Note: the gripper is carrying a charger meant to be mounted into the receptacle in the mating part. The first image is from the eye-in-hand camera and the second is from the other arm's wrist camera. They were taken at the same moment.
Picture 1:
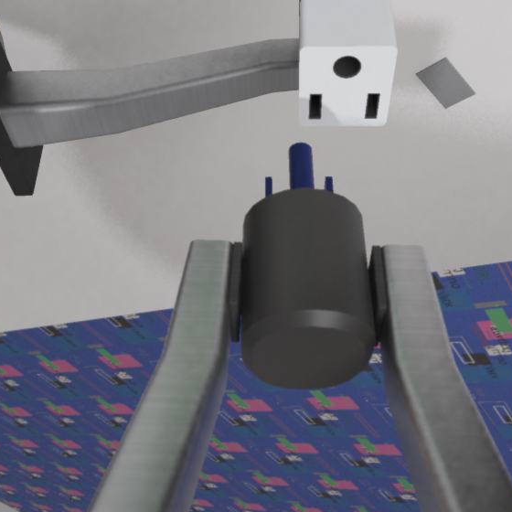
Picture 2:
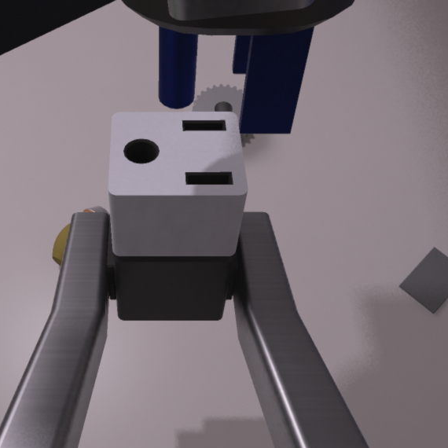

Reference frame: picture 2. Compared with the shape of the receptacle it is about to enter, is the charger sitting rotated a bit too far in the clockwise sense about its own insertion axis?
Yes
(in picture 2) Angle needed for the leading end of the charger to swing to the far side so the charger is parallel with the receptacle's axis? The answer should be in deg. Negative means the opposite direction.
2
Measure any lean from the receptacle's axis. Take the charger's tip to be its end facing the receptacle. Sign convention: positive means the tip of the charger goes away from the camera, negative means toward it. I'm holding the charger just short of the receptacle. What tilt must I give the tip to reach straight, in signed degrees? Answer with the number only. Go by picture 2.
2
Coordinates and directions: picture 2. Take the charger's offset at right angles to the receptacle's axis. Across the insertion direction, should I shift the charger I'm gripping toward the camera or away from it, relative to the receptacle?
I should shift it away from the camera.
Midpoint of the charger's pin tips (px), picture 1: (299, 168)
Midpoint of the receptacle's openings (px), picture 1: (345, 88)
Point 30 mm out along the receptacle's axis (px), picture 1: (350, 194)
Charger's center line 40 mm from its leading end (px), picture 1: (306, 337)
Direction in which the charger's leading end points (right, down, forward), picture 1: [0.00, -0.82, 0.57]
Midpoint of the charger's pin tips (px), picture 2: (220, 100)
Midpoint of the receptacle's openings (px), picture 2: (176, 150)
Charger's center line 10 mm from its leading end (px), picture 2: (227, 33)
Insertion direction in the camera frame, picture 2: [0.01, 0.62, 0.78]
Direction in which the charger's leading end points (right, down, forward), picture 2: [0.03, 0.65, 0.76]
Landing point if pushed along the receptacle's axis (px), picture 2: (208, 195)
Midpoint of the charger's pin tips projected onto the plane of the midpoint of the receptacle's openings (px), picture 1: (299, 105)
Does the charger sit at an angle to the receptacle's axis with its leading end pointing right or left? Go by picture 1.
Left
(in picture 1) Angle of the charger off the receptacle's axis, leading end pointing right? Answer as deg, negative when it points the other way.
-2
